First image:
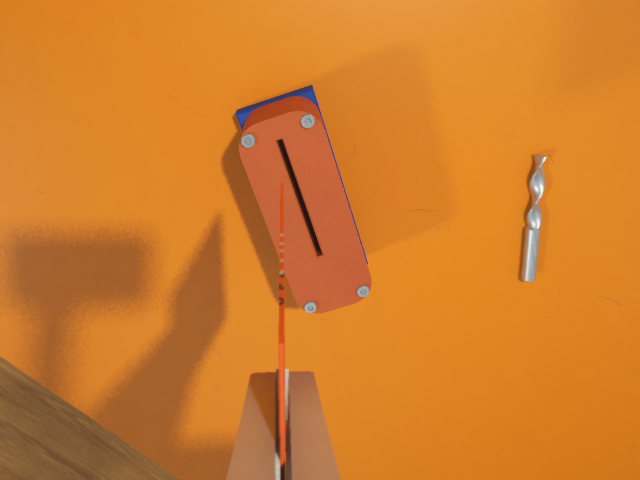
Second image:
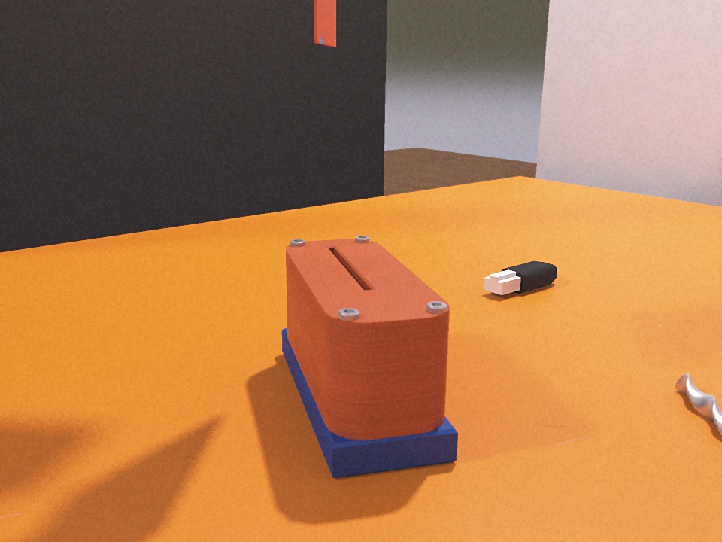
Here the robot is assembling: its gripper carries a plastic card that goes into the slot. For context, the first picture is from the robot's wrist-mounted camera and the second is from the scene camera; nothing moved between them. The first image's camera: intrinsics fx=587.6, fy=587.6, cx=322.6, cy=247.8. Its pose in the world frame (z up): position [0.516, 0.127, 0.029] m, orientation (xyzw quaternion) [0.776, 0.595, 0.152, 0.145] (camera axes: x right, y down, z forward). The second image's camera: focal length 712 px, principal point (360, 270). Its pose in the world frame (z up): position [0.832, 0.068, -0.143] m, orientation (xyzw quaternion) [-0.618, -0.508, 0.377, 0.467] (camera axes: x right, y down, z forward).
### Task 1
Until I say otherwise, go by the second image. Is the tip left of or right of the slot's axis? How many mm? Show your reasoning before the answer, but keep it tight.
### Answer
Tip at (326, 45), slot at (348, 265)
Gap along the axis ≈ 72.4 mm
Pushed straight in, it lands at (327, 261)
Its miss has a component of 20.6 px left
Scale that way ≈ 2.87 px/mm
Offset = 20.6 / 2.87 = 7.2 mm
Answer: left, 7.2 mm
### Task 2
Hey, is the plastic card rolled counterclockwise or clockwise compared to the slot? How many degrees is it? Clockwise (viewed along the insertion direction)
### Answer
clockwise, 19 degrees
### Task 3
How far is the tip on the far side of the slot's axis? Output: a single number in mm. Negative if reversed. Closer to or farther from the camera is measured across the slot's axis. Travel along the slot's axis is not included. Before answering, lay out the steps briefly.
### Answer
The second image: tip at (326, 45), slot at (348, 265)
The first image: tip at (282, 265), slot at (300, 200)
Let g be the gap along the axis, d the offset away from the second image's camera, and s the offset to the right in the second image
s ≈ -7.2 mm
In the second image it looks 71.0 mm out along the axis: 0.96 g + 0.27 d = 71.0
In the first image it looks 19.5 mm out along the axis: 0.33 g - 0.94 d - 0.02 s = 19.5
Solving: g = 72.6 mm, d = 4.9 mm
Answer: 4.9
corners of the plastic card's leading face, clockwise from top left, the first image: (280, 186), (283, 186), (284, 334), (282, 334)
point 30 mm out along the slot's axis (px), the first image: (302, 227)
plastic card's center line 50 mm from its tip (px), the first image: (282, 356)
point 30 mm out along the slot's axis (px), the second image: (348, 178)
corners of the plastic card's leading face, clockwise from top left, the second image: (314, 43), (317, 43), (335, 47), (333, 47)
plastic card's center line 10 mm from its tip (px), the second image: (326, 12)
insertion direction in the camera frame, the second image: [-0.01, 0.96, 0.28]
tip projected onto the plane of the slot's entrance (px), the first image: (282, 191)
